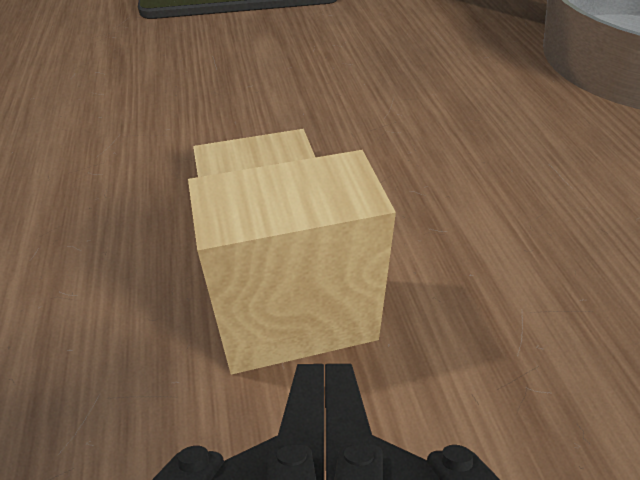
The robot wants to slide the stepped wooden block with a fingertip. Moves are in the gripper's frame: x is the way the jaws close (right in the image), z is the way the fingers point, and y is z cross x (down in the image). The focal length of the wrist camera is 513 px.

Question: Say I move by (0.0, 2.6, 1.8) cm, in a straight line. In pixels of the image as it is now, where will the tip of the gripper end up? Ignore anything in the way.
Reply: (325, 442)

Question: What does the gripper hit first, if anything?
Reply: Nothing

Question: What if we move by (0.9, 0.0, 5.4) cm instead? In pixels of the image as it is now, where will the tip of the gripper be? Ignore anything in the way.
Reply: (352, 310)

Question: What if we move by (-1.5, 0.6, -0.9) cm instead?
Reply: (257, 434)

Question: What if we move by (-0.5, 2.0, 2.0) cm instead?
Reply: (306, 419)

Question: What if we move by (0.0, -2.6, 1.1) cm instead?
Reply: (323, 266)

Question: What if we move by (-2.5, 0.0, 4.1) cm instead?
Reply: (242, 325)

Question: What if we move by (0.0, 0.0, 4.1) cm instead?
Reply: (324, 324)

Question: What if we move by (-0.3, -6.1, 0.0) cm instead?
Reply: (306, 114)

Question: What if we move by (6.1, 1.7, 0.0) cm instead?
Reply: (583, 451)
